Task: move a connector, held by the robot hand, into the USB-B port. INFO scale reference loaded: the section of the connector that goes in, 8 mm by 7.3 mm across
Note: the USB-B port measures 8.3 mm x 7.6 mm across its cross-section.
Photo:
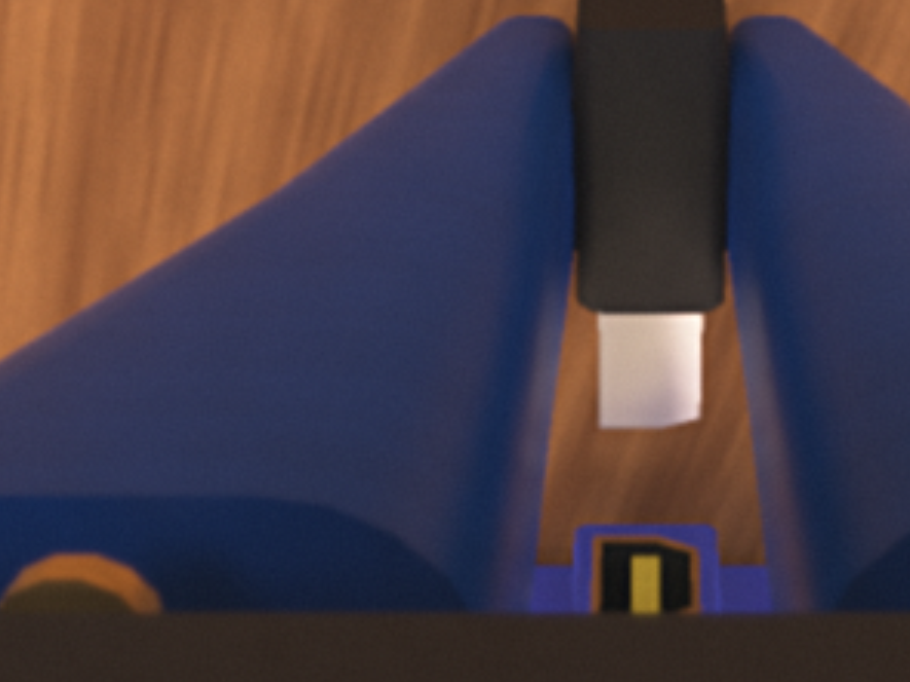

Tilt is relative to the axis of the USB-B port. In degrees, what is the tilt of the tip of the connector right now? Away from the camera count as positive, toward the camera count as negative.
-3°
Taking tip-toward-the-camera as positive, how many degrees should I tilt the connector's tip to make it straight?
-3 degrees
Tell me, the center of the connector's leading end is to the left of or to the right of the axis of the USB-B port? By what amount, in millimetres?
right, 0.4 mm
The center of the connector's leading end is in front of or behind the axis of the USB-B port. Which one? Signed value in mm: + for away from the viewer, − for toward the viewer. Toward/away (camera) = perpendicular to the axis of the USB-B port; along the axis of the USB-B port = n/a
-0.6
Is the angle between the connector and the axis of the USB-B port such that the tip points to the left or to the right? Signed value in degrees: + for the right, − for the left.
0
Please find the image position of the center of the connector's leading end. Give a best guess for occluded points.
[650, 395]
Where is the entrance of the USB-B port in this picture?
[645, 579]
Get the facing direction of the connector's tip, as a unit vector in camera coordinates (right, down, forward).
[0.00, 0.87, 0.50]
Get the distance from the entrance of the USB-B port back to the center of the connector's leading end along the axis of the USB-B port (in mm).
21.0 mm
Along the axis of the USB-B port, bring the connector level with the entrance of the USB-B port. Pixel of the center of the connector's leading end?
[650, 585]
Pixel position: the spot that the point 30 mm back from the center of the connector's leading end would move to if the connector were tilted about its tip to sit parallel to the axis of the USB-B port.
[650, 57]
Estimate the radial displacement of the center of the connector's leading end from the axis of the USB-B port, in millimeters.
0.7 mm
